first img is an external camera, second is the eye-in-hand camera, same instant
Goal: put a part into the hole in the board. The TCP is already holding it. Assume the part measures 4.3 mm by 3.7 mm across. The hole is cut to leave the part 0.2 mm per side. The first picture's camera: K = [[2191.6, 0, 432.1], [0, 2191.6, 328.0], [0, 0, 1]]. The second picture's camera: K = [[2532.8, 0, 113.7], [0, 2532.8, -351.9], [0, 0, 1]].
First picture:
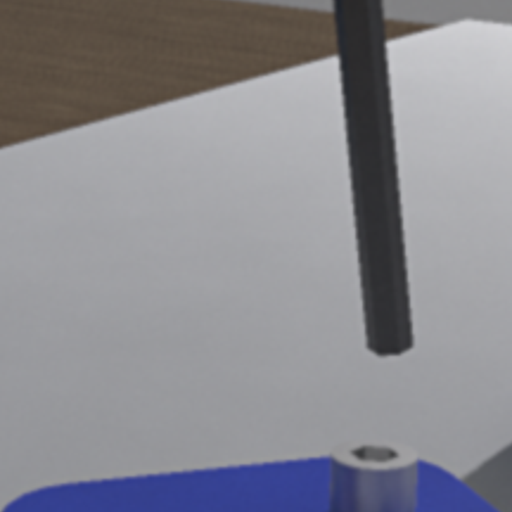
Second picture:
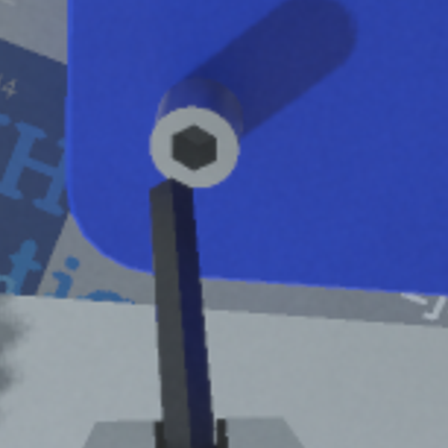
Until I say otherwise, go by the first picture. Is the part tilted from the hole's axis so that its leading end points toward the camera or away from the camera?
Away
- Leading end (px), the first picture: (390,349)
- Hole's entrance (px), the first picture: (374,453)
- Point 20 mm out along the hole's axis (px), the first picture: (384,242)
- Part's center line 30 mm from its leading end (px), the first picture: (359,23)
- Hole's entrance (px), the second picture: (194,147)
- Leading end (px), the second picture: (170,198)
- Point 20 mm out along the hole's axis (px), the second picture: (170,258)
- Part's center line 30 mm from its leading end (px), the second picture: (185,392)
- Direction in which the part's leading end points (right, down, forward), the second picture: [-0.01, -0.28, 0.96]
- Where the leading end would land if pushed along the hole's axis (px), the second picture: (182,145)
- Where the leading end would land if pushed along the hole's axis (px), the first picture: (385,453)
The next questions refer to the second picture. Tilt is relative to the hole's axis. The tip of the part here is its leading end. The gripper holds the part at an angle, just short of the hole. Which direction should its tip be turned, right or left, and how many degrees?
Right, 8 degrees
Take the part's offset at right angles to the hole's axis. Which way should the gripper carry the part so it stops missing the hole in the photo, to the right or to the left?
It should carry it to the right.
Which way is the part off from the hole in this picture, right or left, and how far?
Left, 1.0 mm
